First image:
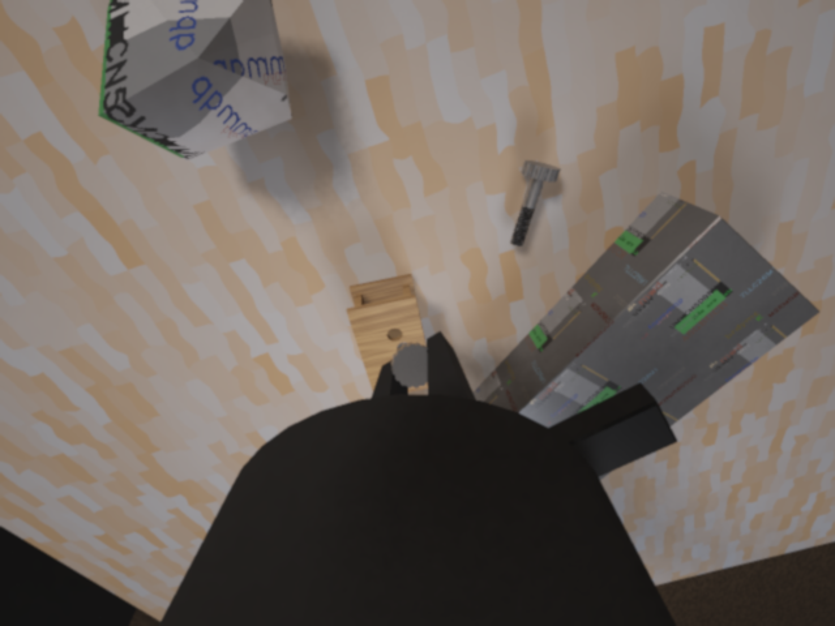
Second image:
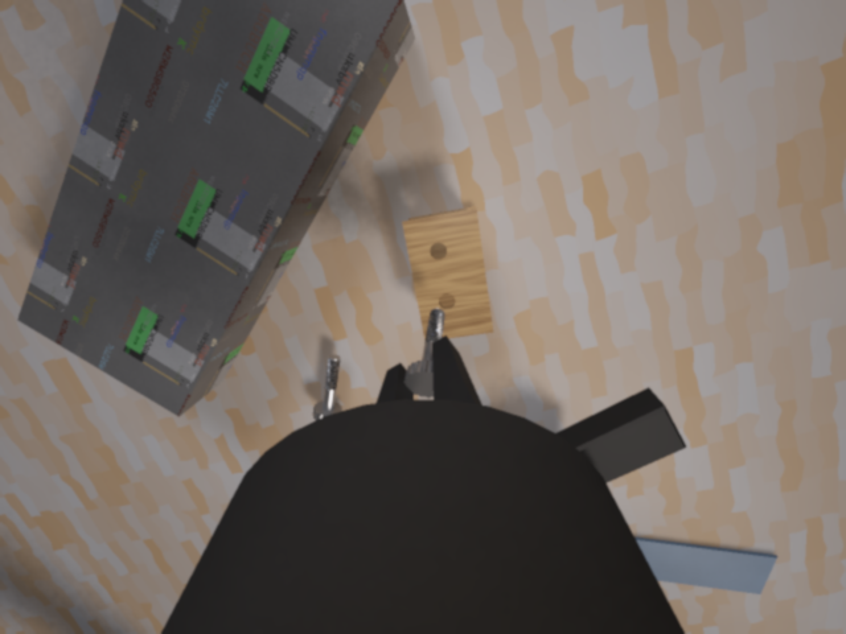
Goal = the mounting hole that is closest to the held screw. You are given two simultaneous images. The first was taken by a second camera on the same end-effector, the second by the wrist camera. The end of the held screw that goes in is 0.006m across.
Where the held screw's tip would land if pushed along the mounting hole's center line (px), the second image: [439, 304]
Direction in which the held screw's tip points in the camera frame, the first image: [-0.14, -0.07, 0.99]
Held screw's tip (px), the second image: [437, 313]
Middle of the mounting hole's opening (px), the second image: [447, 301]
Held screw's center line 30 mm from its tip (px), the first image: [413, 364]
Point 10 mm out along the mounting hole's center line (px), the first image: [395, 348]
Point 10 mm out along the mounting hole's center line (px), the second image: [446, 308]
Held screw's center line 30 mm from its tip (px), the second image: [427, 376]
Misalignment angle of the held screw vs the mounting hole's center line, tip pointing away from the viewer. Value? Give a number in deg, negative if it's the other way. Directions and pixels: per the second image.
-27
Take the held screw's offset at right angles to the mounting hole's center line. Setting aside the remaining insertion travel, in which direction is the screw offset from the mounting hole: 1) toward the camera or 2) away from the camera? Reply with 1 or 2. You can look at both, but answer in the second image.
2
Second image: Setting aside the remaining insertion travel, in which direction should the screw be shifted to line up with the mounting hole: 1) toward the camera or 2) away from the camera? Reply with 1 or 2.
1
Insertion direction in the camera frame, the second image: [0.09, -0.30, 0.95]
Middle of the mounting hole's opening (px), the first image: [394, 334]
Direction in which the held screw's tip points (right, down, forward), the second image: [0.14, -0.70, 0.70]
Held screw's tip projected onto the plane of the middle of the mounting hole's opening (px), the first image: [402, 331]
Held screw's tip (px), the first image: [403, 349]
